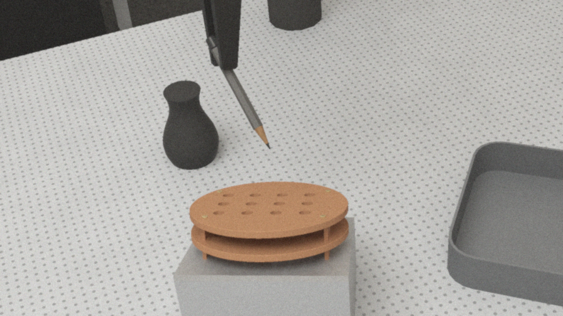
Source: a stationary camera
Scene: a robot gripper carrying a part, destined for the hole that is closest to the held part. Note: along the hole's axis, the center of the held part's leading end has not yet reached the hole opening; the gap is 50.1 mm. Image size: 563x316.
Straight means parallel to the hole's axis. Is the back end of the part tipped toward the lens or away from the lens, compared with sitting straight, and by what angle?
Away from the lens, 21.3°
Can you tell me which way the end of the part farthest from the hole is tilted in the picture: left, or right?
Left
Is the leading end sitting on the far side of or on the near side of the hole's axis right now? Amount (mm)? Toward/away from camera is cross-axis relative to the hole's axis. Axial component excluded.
Can't tell exactly from this view: probably between 2.0 mm to the far side and 13.0 mm to the far side. A closer look or another angle would help.
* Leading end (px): [269, 149]
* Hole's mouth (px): [275, 212]
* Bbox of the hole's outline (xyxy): [270, 210, 281, 214]
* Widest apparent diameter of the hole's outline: 12 px
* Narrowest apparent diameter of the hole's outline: 4 px
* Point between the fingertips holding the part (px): [224, 67]
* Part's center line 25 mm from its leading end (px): [254, 120]
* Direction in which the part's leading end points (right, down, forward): [0.47, 0.88, -0.09]
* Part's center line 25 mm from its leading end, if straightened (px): [268, 117]
